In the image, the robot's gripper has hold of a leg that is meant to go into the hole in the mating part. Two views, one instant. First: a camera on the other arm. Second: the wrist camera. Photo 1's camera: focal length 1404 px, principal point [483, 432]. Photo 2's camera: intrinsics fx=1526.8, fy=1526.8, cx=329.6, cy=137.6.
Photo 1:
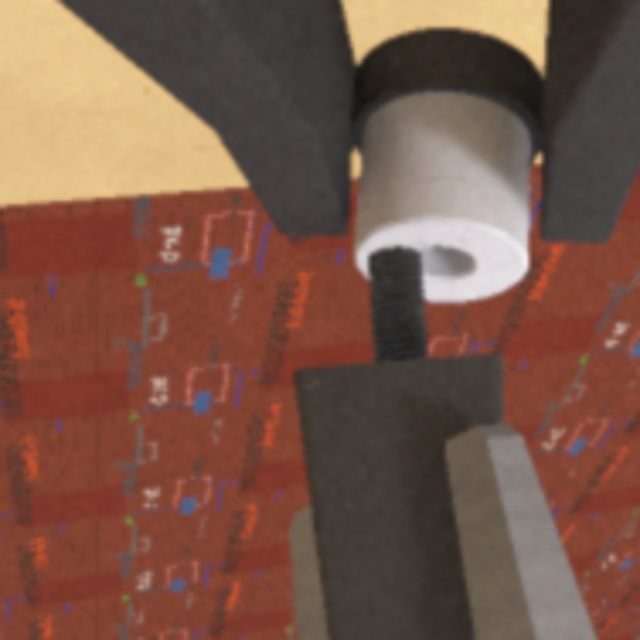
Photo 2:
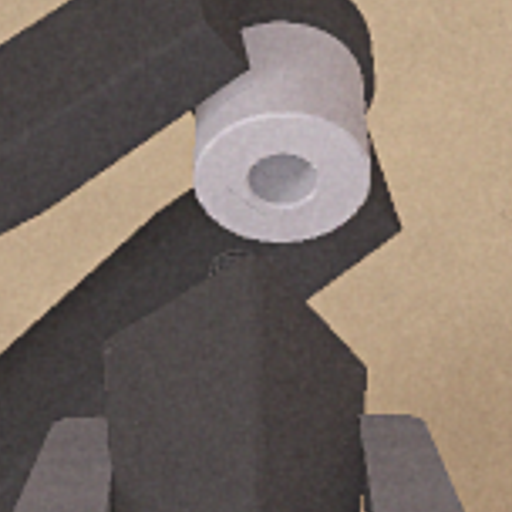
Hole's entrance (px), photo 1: [440, 263]
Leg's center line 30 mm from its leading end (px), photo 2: [237, 462]
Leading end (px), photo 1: [394, 256]
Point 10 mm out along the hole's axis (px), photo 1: [436, 344]
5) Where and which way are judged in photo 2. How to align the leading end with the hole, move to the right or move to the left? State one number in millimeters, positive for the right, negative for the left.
5.3
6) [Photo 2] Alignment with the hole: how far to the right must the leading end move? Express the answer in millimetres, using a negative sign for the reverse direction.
5.3
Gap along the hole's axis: 4.4 mm
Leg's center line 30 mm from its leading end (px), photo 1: [413, 533]
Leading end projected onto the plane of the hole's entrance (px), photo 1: [396, 220]
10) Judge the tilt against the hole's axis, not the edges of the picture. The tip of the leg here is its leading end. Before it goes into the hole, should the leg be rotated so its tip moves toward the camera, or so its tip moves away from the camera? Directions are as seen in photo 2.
It should be rotated so its tip moves toward the camera.
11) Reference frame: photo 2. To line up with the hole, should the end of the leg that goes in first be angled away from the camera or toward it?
toward
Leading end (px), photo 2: [236, 268]
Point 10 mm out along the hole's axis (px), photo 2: [284, 246]
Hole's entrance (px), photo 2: [282, 182]
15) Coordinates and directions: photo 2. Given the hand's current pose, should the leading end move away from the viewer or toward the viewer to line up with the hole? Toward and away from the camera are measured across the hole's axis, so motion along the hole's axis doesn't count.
Toward
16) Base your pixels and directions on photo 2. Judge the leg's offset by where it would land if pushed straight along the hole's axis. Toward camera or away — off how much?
9.1 mm away from the camera.
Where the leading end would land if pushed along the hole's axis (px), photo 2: [236, 241]
